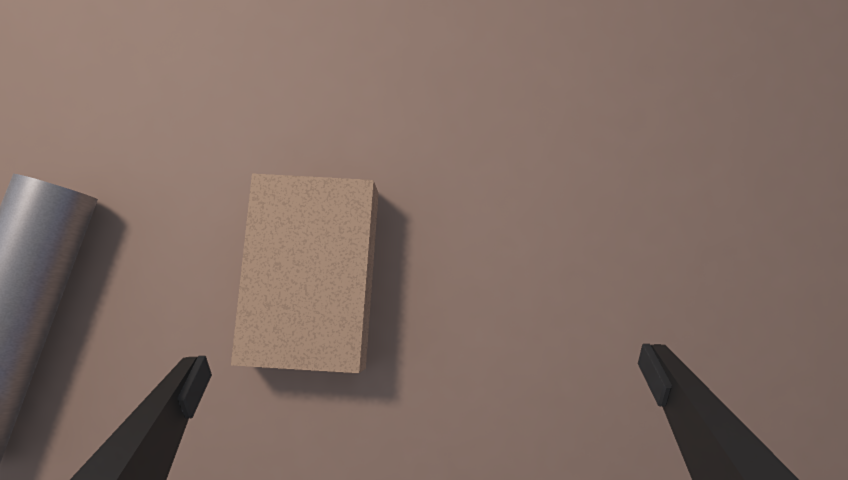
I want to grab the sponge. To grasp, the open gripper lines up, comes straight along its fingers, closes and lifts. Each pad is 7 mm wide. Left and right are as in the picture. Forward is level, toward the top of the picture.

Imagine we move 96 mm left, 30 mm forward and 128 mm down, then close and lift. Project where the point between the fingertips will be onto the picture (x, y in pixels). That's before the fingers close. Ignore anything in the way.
(233, 280)

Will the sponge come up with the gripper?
No

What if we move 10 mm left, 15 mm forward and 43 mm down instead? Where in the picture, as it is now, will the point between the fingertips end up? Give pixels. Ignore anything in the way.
(396, 303)

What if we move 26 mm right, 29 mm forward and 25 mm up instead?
(543, 228)

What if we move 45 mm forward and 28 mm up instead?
(421, 149)

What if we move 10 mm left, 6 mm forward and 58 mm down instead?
(397, 330)

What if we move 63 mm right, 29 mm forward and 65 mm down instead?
(591, 269)

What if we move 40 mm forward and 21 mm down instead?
(424, 218)

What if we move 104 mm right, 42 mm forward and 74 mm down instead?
(687, 239)
